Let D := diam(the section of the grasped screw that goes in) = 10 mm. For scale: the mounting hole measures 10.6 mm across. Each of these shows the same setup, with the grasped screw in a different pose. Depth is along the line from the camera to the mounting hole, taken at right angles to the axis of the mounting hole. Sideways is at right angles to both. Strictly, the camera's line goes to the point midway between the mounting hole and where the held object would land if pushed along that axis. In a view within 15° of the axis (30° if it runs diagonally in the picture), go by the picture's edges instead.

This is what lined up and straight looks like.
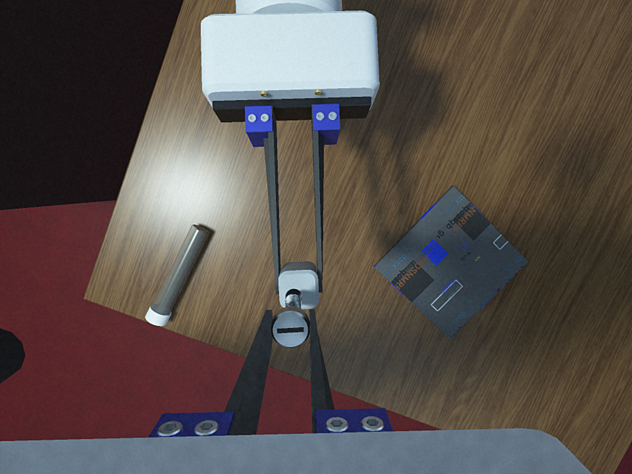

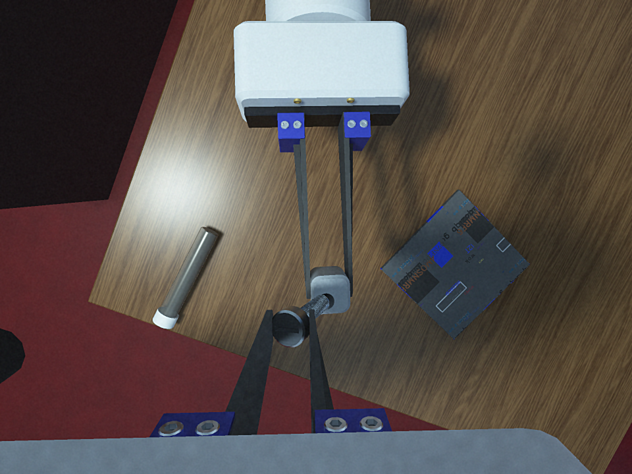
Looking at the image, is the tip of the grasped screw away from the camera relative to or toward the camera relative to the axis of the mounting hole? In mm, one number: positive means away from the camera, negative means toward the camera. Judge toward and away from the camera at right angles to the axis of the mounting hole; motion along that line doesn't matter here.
-5.2

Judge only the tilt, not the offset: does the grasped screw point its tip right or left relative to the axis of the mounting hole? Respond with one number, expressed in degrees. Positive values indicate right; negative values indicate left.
25.7
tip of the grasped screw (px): [322, 302]

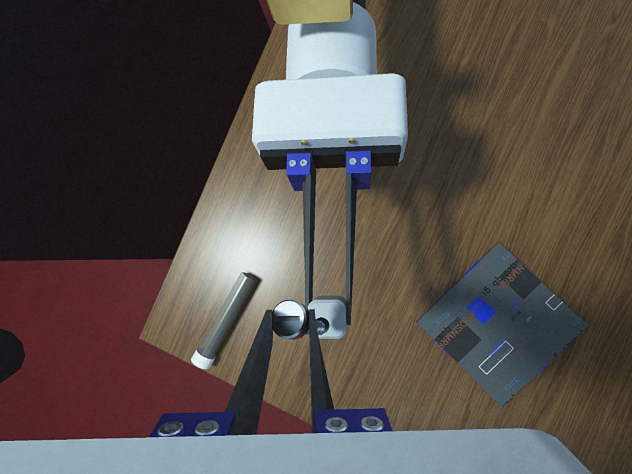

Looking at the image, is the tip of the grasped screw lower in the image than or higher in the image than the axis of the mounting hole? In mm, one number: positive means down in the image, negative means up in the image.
-2.1

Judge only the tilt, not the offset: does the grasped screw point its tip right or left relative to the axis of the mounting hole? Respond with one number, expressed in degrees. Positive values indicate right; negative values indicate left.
12.2

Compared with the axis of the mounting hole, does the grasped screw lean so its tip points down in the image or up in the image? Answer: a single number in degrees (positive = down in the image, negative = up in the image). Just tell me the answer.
15.8
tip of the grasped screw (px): [317, 328]

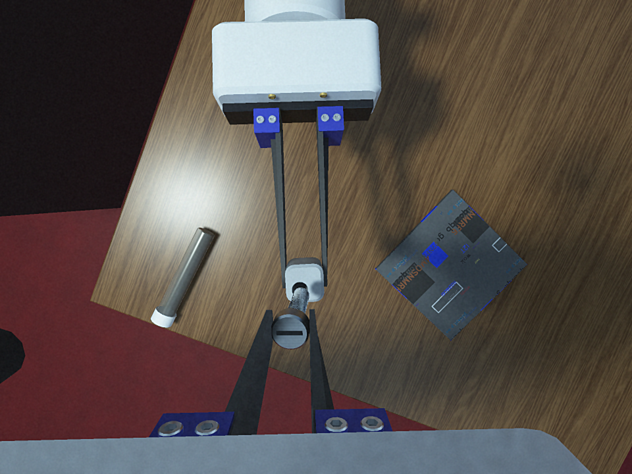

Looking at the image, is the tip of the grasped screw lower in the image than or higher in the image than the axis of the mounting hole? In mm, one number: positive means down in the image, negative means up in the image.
-1.9

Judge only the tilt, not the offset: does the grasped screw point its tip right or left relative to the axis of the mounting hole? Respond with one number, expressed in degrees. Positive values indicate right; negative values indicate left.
6.8

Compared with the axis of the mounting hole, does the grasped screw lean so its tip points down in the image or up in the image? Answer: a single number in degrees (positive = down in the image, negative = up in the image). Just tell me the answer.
-8.7
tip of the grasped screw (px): [301, 295]

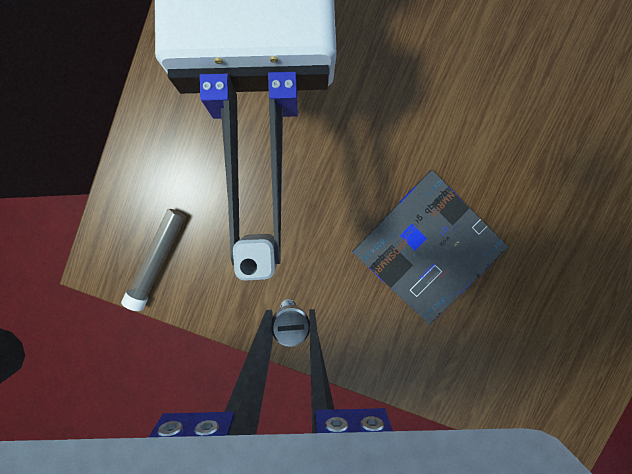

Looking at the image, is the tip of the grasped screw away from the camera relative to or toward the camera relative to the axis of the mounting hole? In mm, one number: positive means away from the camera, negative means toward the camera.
12.7

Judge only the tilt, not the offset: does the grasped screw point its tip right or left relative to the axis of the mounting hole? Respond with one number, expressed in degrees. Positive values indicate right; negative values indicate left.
-1.9

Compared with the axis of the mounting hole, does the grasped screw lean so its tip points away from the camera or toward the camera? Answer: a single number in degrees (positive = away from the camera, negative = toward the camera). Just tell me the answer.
6.6
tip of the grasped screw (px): [288, 307]

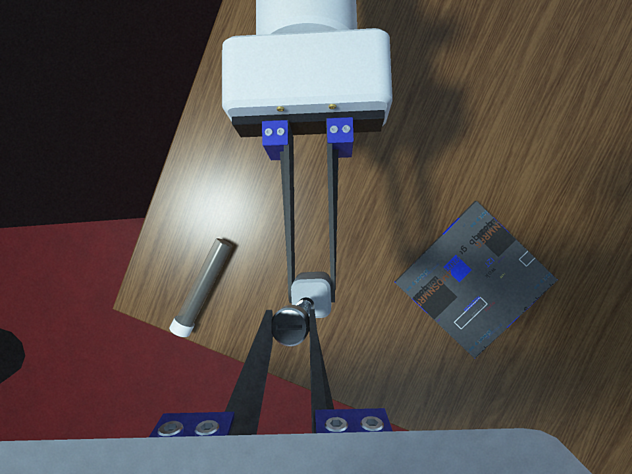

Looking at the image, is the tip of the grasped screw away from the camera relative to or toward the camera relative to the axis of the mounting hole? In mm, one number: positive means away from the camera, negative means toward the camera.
-1.7

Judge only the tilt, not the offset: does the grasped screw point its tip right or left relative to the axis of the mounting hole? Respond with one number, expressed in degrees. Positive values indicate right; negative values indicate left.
5.7

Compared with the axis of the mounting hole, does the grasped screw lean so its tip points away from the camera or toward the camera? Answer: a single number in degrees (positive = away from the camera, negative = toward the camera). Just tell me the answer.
1.9
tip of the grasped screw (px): [304, 307]

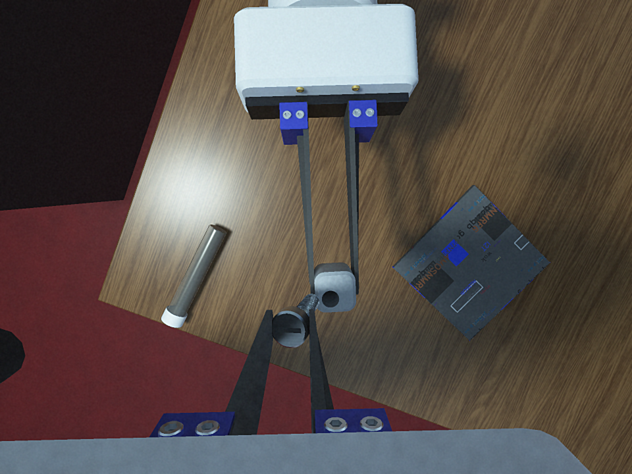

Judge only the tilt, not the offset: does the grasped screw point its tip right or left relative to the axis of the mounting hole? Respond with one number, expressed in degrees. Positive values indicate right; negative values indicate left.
15.5
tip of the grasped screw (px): [312, 301]

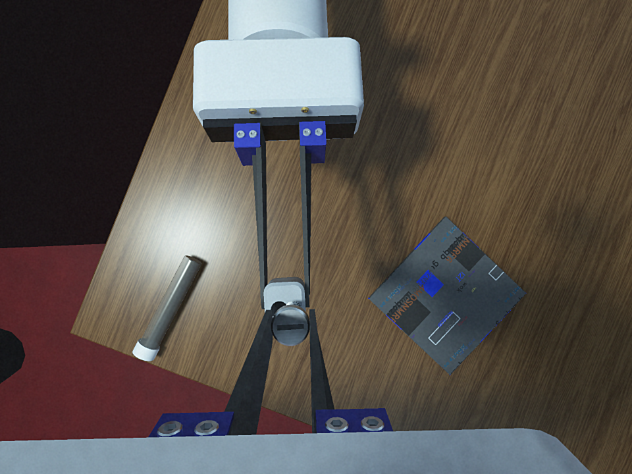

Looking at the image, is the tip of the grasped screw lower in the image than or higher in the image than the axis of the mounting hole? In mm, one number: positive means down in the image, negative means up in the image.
-0.9

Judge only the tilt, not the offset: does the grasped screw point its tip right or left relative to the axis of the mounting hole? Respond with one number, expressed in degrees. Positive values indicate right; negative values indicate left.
0.0

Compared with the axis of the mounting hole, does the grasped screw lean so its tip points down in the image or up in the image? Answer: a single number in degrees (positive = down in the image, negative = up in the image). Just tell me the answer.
0.0
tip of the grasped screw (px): [293, 308]
